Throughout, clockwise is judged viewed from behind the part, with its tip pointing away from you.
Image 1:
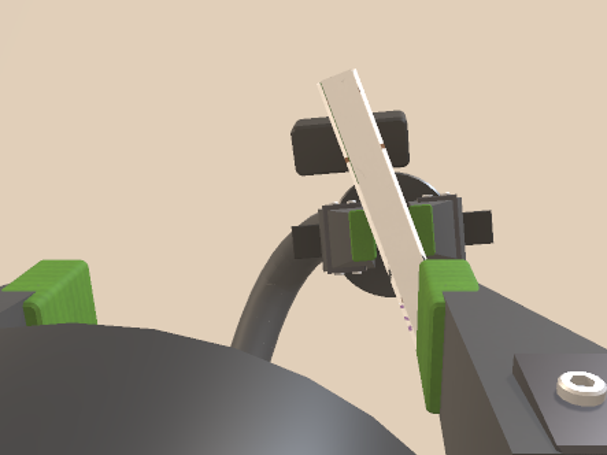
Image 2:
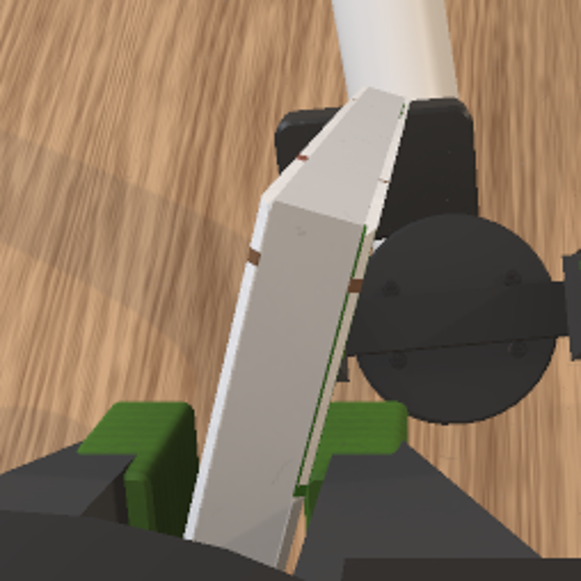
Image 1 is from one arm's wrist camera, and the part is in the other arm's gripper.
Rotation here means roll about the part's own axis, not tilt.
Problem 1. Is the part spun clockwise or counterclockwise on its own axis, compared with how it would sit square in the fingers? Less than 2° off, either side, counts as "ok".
clockwise

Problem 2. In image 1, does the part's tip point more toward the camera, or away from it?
toward

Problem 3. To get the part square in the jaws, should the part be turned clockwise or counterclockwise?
counterclockwise
